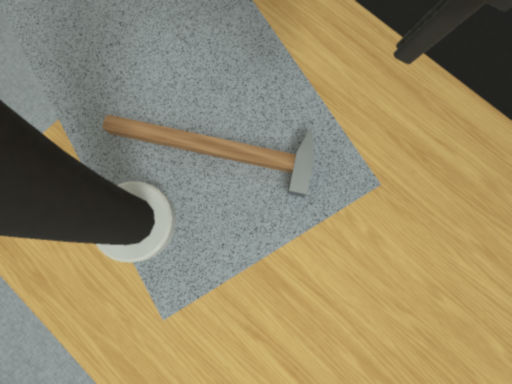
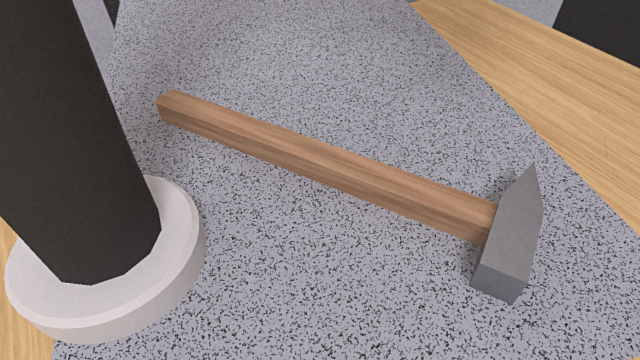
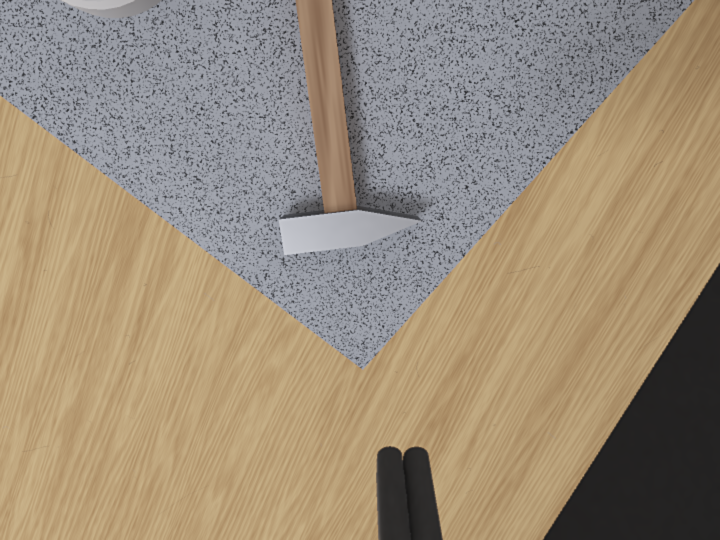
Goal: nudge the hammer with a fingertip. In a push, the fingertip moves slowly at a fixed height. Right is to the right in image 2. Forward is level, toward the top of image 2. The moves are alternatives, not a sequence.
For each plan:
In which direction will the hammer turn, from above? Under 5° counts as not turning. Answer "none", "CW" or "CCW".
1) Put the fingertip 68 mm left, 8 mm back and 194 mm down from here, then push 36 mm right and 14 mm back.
CCW
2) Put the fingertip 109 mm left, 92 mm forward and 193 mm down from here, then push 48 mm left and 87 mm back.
CCW
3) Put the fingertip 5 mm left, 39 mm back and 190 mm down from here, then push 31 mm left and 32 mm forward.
none
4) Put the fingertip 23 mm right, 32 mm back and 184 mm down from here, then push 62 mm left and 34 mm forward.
none
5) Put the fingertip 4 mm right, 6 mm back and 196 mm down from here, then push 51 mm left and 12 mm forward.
none
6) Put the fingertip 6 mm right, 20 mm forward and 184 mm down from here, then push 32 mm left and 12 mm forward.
CCW
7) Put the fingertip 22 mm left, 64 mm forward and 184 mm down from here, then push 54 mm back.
CW
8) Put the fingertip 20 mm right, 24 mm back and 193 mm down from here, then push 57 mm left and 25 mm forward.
none
